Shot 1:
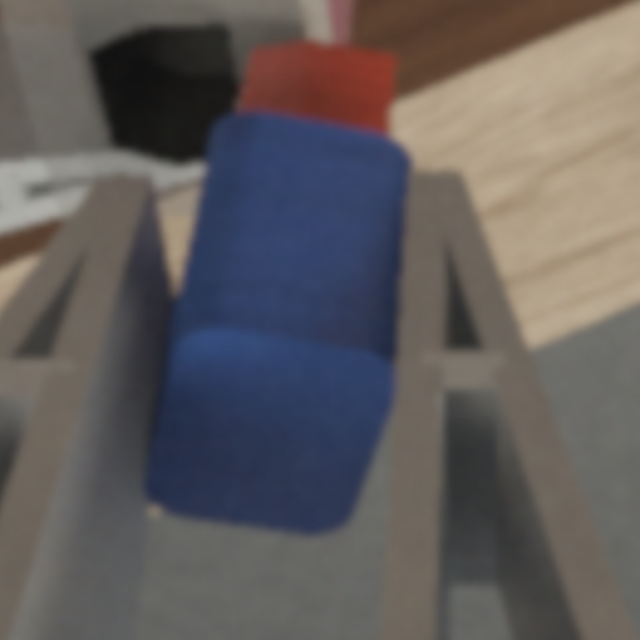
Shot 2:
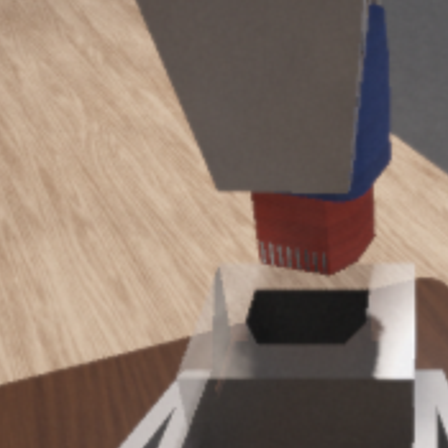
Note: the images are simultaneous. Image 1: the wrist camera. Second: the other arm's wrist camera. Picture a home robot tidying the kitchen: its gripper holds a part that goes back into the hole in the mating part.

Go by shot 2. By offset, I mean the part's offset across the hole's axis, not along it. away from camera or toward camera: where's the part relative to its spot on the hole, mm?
away from camera, 13 mm
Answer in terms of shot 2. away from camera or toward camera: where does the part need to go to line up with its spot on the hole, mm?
toward camera, 13 mm
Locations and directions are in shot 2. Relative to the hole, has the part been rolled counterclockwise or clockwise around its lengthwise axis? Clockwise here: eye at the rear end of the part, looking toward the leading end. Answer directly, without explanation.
clockwise
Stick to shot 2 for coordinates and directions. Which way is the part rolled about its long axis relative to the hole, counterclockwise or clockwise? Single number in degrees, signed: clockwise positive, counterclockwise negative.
17
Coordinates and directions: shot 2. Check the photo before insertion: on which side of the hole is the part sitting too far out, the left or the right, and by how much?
The right, 2 mm
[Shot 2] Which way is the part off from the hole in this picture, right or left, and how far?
Right, 2 mm
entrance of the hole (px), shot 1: (170, 98)
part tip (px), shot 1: (309, 108)
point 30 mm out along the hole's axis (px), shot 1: (107, 365)
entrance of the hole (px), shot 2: (307, 315)
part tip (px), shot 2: (312, 249)
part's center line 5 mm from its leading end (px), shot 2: (309, 220)
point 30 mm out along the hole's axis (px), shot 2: (286, 111)
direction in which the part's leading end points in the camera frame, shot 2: [0.00, 0.83, 0.56]
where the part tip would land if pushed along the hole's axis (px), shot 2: (313, 264)
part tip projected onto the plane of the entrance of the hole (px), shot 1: (311, 88)
